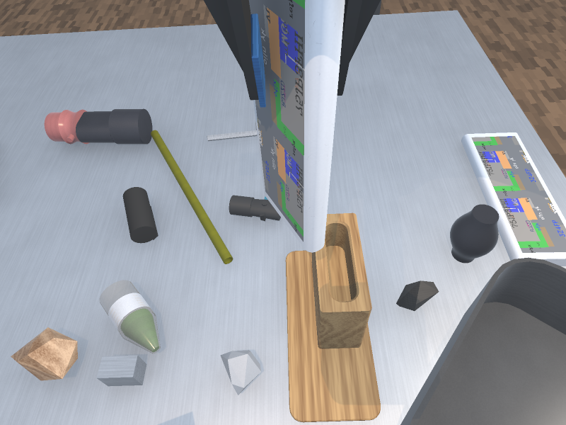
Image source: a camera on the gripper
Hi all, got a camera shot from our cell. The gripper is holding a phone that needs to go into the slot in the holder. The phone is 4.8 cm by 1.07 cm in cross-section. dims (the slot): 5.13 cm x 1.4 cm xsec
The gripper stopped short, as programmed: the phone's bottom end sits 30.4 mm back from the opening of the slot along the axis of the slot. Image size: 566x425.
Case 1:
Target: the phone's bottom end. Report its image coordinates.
[292, 216]

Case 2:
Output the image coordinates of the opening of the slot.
[339, 258]

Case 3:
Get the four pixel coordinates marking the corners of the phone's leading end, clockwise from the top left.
[261, 191], [278, 183], [327, 245], [309, 255]

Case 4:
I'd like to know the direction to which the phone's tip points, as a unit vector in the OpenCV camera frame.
[0.04, 0.61, 0.79]

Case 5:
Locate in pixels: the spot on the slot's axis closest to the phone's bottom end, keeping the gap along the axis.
[343, 225]

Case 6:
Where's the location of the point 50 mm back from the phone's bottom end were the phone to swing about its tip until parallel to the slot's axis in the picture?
[289, 142]

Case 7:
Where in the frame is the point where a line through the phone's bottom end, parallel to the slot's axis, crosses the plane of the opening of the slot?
[294, 249]

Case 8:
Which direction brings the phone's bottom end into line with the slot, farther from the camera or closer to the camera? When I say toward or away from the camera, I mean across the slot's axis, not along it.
closer

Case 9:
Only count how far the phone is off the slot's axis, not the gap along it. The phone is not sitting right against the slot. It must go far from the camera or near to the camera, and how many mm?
Near to the camera, by 4.6 mm.

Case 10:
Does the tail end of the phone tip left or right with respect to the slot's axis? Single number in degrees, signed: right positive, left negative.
1

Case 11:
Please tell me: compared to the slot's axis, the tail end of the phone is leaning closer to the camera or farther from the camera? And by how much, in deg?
closer, 1 deg

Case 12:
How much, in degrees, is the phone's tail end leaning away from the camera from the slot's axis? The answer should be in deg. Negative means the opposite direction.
-1

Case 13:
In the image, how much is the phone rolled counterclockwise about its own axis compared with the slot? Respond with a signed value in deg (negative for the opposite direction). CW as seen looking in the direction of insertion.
30

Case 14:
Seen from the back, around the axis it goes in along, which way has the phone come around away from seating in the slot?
Counterclockwise

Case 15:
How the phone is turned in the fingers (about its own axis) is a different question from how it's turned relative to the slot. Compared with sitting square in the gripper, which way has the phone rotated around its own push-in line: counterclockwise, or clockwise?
It has rotated counterclockwise, by 30 degrees.

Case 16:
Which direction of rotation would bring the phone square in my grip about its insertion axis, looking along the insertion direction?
Clockwise
